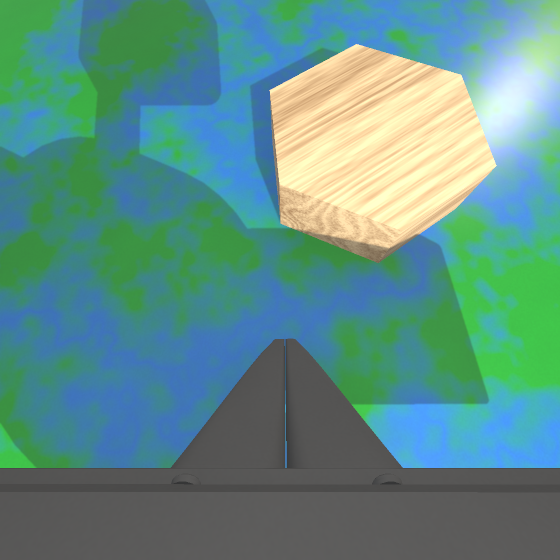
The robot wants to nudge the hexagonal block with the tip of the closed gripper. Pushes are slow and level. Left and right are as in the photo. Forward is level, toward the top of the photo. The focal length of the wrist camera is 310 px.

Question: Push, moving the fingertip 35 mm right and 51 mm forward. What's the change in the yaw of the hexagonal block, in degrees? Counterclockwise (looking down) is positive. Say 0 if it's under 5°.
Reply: 11

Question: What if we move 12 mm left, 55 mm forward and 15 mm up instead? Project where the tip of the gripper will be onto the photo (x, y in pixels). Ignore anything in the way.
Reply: [253, 188]

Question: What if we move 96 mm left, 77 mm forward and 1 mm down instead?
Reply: [68, 168]

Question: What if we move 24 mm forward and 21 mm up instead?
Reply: [283, 258]

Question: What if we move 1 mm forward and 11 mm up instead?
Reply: [284, 335]
